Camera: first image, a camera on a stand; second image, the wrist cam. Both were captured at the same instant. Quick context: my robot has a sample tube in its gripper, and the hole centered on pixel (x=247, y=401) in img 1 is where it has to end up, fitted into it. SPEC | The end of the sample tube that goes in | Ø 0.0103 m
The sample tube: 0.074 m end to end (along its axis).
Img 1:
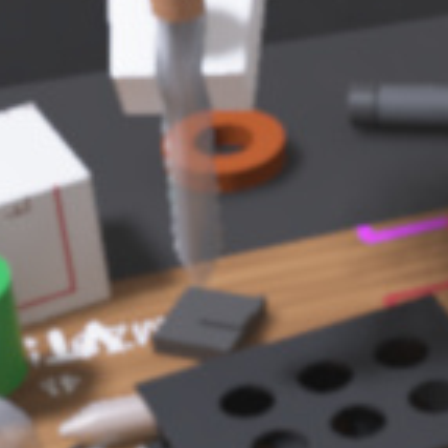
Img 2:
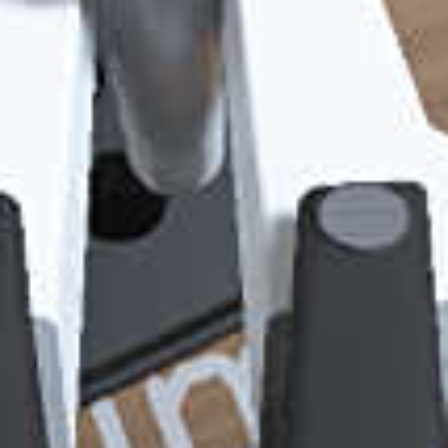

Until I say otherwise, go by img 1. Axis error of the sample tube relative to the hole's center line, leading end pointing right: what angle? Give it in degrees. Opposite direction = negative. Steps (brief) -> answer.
Leading end at x=202, y=284
50 mm back along its center line: x=184, y=80
If it were straight, that would be at x=174, y=87
The difference has a component of 10.4 px right
At about 4.67 px/mm, that's 10.4 / 4.67 = 2.2 mm
Its upper end leans asin(2.2 / 50) = 3° that way, so its leading end points left
Answer: -3
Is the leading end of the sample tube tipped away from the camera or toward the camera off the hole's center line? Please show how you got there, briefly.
If it were straight, the sample tube would be seen about 57° from end-on
It's seen about 60° from end-on
Its upper end leans 60 - 57 = 3° away from the camera, so its leading end points toward the camera
Answer: toward
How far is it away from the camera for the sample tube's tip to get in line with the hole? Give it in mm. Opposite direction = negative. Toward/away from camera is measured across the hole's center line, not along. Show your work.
Img 1: leading end at x=202, y=284, hole at x=247, y=401
Img 2: leading end at x=178, y=173, hole at x=118, y=196
Let g be the gap along the axis, d the offset away from img 1's camera, and s the offset to the right in img 1
s ≈ -6.6 mm
In img 1 it looks 27.3 mm out along the axis: 0.81 g + 0.59 d = 27.3
In img 2 it looks 1.8 mm out along the axis: 0.33 g - 0.94 d - 0.05 s = 1.8
Solving: g = 27.7 mm, d = 8.2 mm
Answer: -8.2
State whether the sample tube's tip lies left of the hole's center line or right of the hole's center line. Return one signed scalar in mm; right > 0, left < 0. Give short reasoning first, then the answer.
Leading end at x=202, y=284, hole at x=247, y=401
Gap along the axis ≈ 27.7 mm
Pushed straight in, it lands at x=216, y=384
Its miss has a component of 28.5 px left
Scale that way ≈ 4.3 px/mm
Offset = 28.5 / 4.3 = 6.6 mm
Answer: -6.6
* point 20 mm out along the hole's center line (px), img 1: x=237, y=329
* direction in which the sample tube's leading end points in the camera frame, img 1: [0.00, 0.77, 0.63]
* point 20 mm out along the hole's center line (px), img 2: x=111, y=141
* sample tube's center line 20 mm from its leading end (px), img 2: x=172, y=114
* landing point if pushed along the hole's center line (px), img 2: x=178, y=245
